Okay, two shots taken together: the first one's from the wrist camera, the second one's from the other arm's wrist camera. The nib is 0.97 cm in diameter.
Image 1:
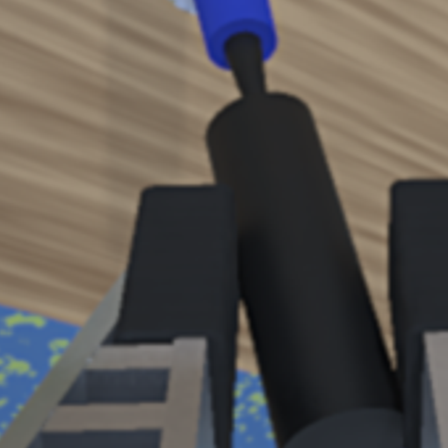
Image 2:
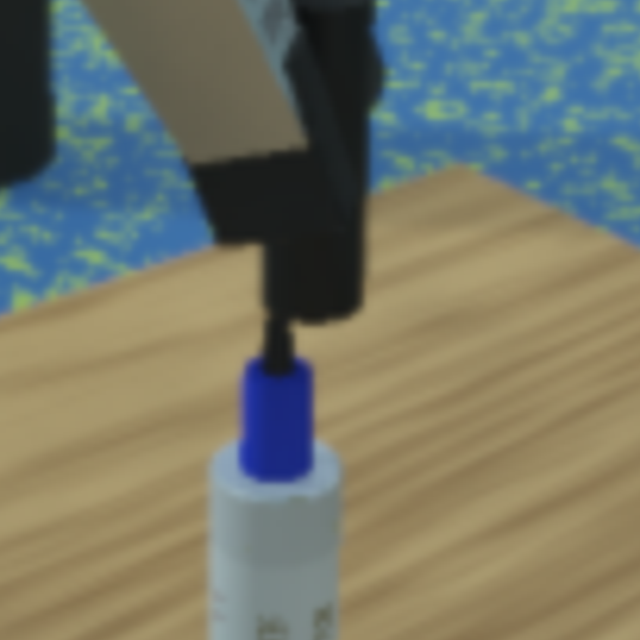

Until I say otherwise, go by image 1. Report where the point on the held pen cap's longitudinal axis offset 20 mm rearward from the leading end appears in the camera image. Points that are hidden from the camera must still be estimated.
(297, 266)
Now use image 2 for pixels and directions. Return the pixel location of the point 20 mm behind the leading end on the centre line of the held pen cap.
(316, 154)
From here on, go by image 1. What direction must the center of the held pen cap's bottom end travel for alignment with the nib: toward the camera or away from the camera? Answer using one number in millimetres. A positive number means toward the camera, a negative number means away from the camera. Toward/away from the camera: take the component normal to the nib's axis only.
4.2
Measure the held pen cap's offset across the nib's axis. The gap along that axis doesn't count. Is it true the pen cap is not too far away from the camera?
No
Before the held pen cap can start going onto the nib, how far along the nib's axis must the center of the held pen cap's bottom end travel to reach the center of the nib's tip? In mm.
0.3 mm
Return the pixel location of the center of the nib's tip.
(256, 102)
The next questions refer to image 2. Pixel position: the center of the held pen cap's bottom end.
(312, 303)
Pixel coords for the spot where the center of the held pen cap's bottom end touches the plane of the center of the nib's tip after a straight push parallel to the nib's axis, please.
(312, 305)
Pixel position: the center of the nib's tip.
(278, 302)
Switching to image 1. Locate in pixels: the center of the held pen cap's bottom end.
(259, 128)
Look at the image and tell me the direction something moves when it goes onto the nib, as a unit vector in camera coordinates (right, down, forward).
[-0.20, -0.66, 0.72]
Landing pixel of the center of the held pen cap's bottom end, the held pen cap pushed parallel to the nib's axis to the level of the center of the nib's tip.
(258, 126)
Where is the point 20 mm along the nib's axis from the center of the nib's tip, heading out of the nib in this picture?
(289, 240)
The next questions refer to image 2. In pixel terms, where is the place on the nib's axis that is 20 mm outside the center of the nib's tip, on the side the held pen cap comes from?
(280, 156)
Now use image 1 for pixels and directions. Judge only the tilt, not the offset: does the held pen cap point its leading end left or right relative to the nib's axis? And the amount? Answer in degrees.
1° left
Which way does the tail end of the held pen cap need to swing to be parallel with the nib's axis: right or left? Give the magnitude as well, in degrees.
1° left
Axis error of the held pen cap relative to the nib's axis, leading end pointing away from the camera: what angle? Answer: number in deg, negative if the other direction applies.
0
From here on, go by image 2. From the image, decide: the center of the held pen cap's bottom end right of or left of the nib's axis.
Right
